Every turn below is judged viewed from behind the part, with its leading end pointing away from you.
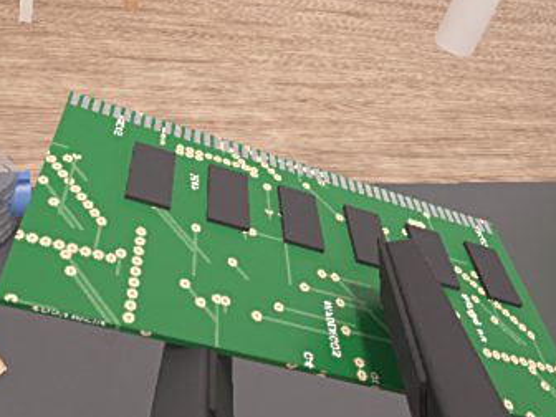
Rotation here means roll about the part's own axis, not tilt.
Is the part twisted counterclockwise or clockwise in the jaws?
Clockwise
